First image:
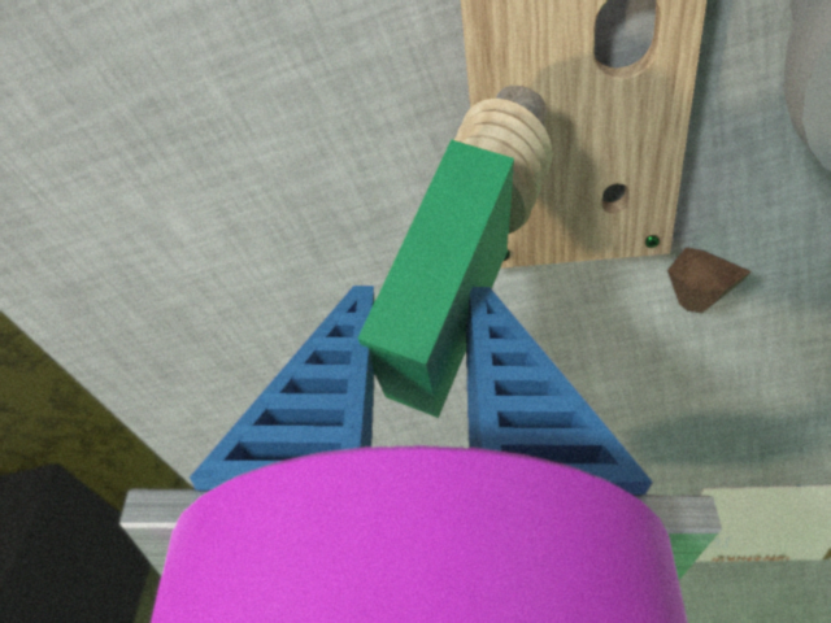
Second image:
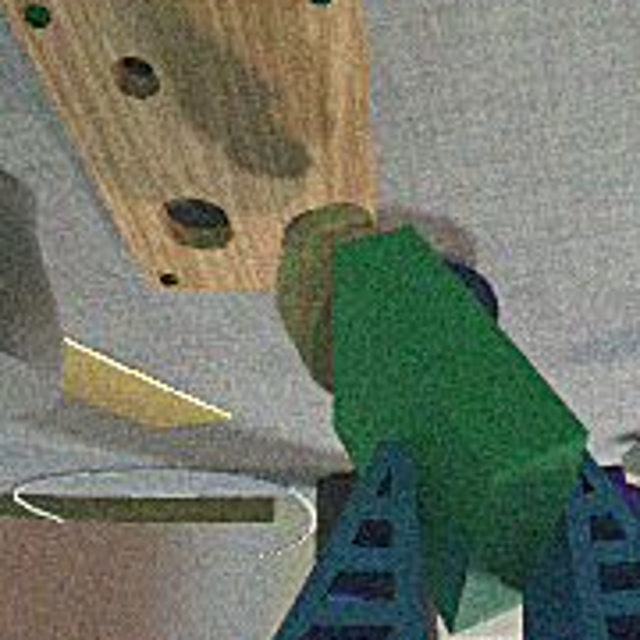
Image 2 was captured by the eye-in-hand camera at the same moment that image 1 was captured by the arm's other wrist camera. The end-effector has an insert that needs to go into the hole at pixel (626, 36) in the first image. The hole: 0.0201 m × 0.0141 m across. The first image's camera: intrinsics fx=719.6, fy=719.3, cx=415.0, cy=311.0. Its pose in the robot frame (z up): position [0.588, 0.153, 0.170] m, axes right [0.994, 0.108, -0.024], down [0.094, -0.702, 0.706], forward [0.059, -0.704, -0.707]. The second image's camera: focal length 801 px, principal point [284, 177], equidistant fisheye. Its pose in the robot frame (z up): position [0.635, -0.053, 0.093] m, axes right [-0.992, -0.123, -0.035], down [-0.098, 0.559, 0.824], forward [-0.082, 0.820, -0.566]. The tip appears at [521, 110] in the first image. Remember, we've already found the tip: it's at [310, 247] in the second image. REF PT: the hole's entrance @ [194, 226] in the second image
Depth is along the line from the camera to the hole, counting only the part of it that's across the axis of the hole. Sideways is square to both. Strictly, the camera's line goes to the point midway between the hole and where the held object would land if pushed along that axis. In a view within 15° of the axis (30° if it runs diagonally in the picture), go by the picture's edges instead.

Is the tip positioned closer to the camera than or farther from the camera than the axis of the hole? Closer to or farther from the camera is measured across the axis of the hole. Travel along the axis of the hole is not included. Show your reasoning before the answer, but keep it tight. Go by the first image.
The first image: tip at [521, 110], hole at [626, 36]
The second image: tip at [310, 247], hole at [194, 226]
Let g be the gap along the axis, d the offset away from the first image's camera, and s the offset to the right in the first image
s ≈ -26.2 mm
In the first image it looks 3.8 mm out along the axis: 0.46 g + 0.88 d + 0.14 s = 3.8
In the second image it looks 1.6 mm out along the axis: 0.86 g - 0.44 d + 0.26 s = 1.6
Solving: g = 11.1 mm, d = 2.7 mm
So: farther
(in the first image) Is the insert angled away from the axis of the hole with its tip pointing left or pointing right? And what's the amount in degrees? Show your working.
Tip at [521, 110]
50 mm back along its center line: [438, 300]
If it were straight, that would be at [544, 253]
The difference has a component of 126.6 px left
At about 5.17 px/mm, that's 126.6 / 5.17 = 24.5 mm
Its tail end leans asin(24.5 / 50) = 29° that way, so its tip points right
So: right, 29 degrees
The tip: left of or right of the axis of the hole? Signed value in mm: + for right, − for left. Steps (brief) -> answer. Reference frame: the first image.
Tip at [521, 110], hole at [626, 36]
Gap along the axis ≈ 11.1 mm
Pushed straight in, it lands at [518, 86]
Its miss has a component of 118.6 px left
Scale that way ≈ 4.53 px/mm
Offset = 118.6 / 4.53 = 26.2 mm
So: -26.2
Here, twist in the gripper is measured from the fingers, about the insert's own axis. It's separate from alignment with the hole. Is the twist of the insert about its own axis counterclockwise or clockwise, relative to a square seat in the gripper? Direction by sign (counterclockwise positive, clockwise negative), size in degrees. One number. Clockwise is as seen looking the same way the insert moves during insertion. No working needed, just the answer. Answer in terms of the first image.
5
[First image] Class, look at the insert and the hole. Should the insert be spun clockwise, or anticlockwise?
anticlockwise
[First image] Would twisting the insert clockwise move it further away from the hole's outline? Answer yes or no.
Yes
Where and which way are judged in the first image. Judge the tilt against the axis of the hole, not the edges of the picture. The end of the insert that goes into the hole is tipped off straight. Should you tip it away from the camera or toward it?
away
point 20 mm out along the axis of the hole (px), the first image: [644, 78]
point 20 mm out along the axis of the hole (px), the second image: [185, 315]
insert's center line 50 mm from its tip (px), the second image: [444, 446]
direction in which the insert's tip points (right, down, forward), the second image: [-0.34, -0.49, 0.80]
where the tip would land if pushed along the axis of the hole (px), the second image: [311, 196]
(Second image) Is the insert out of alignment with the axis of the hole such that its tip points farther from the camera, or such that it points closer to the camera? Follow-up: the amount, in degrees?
farther, 26 degrees
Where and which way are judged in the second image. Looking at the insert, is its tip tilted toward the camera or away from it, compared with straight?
away
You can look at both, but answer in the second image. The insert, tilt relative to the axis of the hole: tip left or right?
left
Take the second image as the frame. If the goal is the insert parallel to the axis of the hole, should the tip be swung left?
no
